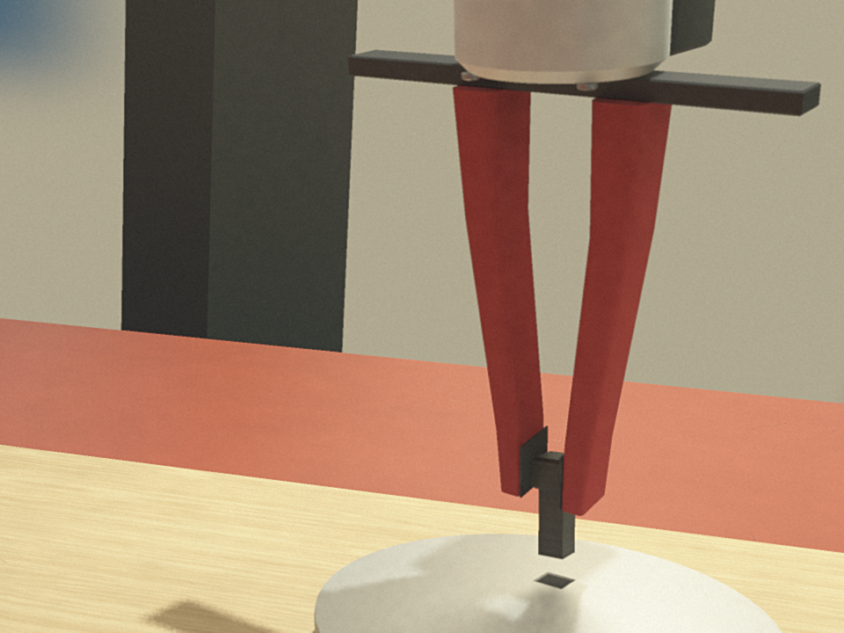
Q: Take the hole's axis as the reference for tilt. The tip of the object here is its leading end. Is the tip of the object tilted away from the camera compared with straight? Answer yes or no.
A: no
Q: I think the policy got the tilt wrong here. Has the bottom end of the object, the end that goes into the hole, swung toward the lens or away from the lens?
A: toward
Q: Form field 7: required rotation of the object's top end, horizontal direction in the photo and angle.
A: Right, 4°
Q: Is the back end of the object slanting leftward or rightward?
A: It slants leftward.
